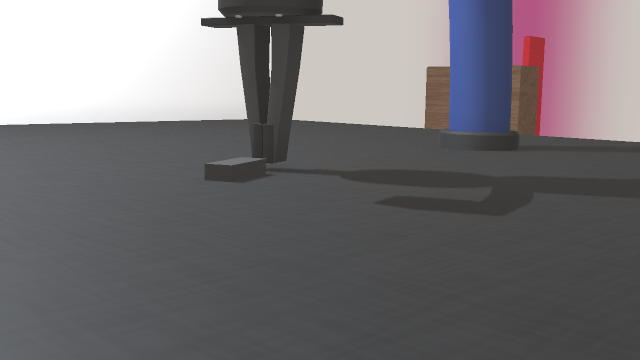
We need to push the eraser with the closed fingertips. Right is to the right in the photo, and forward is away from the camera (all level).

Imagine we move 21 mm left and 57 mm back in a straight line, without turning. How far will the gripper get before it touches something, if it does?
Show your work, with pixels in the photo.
Path of the gripper's tip: (269, 161) to (235, 169)
Height above the table: 7 mm to 7 mm
After 15 mm, a finger hits the eraser at (263, 158).
Answer: About 15 mm
